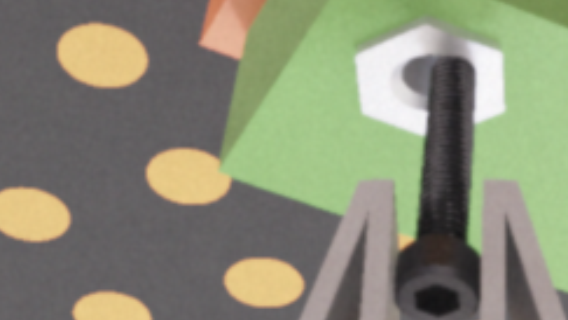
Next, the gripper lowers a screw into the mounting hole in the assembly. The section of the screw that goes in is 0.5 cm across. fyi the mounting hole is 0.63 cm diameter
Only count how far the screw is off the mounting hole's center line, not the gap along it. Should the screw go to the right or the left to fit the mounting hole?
It should go to the left.
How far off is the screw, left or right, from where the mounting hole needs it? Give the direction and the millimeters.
2.3 mm right
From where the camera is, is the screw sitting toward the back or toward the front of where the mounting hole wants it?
front
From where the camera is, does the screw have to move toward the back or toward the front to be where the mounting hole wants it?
back
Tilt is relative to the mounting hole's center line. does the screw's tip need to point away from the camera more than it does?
no
